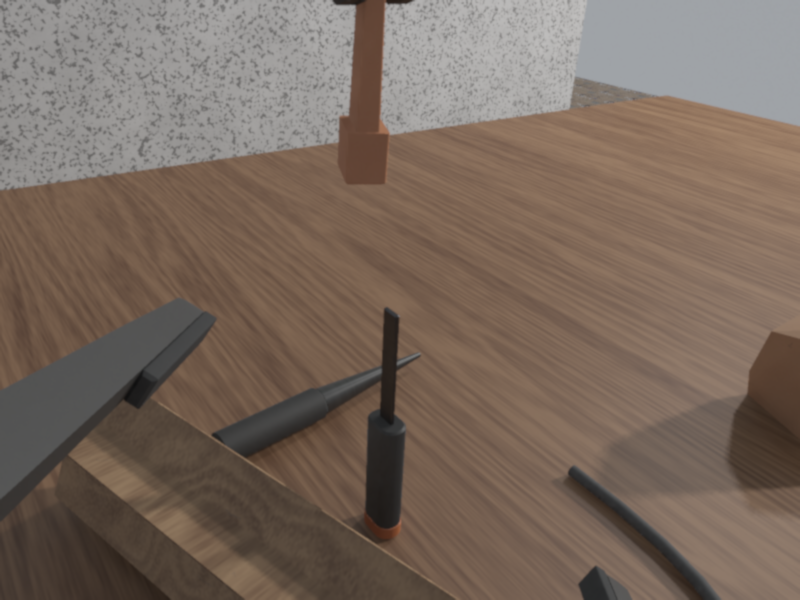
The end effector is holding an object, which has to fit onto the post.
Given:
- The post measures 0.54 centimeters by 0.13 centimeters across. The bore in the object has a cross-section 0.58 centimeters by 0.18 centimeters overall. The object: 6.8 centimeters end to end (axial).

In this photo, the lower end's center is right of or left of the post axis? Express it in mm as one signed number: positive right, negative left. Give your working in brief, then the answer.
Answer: Lower end at (361, 174), post at (391, 311)
Gap along the axis ≈ 29.8 mm
Pushed straight on, it lands at (359, 283)
Its miss has a component of 33.3 px left
Scale that way ≈ 3.93 px/mm
Offset = 33.3 / 3.93 = 8.5 mm
Answer: -8.5
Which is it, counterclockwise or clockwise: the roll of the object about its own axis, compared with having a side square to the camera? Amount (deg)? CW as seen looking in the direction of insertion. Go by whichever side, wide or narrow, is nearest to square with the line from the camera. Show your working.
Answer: Across its lower end, its midline runs from (341, 174) to (380, 174)
Square to the camera, that would run from (341, 172) to (381, 175)
So it's rolled about 11° counterclockwise
Answer: 11° counterclockwise
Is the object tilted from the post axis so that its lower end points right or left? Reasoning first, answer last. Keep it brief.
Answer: Lower end at (361, 174)
30 mm back along its center line: (368, 44)
If it were straight, that would be at (363, 43)
The difference has a component of 4.8 px right
At about 4.53 px/mm, that's 4.8 / 4.53 = 1.1 mm
Its top leans asin(1.1 / 30) = 2° that way, so its lower end points left
Answer: Left
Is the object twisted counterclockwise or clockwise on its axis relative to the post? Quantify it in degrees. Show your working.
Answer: Across its lower end, its midline runs from (341, 174) to (380, 174)
Matched to the post, that would run from (344, 177) to (377, 171)
So it's rolled about 23° clockwise
Answer: 23° clockwise
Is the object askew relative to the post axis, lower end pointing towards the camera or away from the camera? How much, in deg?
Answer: 3° away
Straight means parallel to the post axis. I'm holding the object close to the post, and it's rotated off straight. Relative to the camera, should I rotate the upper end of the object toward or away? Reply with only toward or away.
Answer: away
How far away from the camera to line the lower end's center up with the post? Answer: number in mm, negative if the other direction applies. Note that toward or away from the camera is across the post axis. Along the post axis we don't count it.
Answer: -14.4
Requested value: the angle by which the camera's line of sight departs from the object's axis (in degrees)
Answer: 69
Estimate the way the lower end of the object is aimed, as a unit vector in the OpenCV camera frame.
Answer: [-0.08, 0.85, 0.51]
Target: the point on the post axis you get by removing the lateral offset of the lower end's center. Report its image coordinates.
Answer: (396, 195)
